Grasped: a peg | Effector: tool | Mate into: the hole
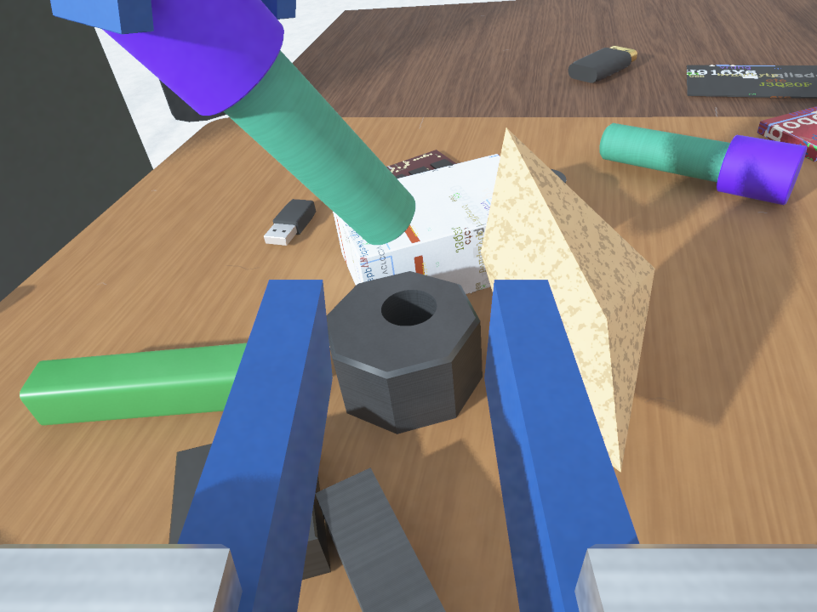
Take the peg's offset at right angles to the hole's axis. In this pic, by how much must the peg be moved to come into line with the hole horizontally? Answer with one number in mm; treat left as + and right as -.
-1.6 mm
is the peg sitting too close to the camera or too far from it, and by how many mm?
too close to the camera, 7.2 mm
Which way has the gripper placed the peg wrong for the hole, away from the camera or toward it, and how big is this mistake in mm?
Toward the camera, 7.2 mm.
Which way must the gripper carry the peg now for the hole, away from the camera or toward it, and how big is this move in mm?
Away from the camera, 7.2 mm.
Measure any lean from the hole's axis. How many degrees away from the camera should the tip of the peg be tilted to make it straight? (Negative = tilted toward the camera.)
-13°
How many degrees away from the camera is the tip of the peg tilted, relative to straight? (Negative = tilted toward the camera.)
13°
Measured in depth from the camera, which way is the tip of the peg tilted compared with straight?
Away from the camera
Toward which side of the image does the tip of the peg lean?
Right
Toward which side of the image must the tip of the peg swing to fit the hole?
Left
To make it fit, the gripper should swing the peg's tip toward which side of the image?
Left
